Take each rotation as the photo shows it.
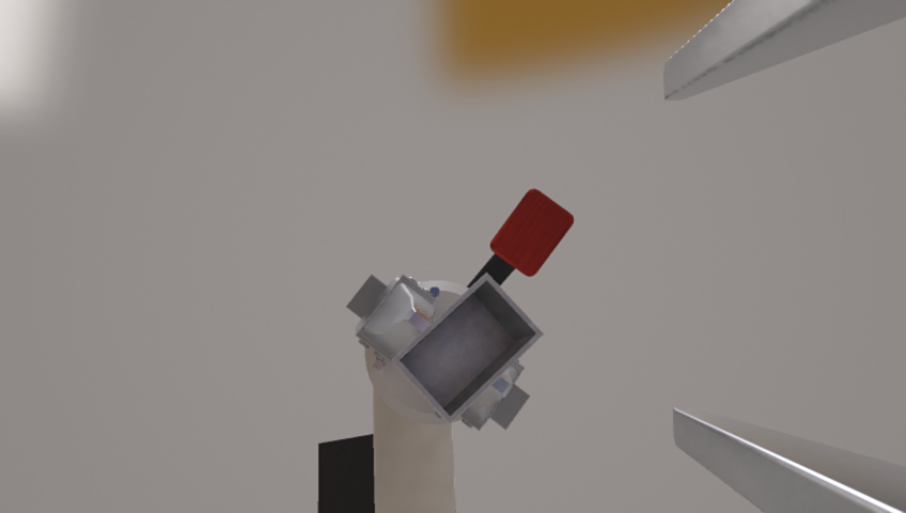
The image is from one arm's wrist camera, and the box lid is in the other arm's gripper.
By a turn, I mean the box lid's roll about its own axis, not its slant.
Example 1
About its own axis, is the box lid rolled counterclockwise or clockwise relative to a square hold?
Clockwise

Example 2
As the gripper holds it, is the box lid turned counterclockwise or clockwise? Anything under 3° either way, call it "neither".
Clockwise
